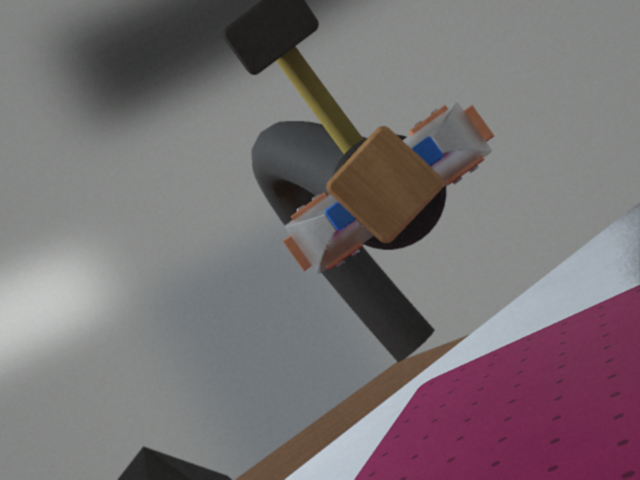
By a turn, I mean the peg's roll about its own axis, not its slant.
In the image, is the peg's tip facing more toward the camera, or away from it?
Toward
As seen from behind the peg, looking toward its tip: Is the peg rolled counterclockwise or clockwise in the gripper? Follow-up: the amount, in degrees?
Clockwise, 11°
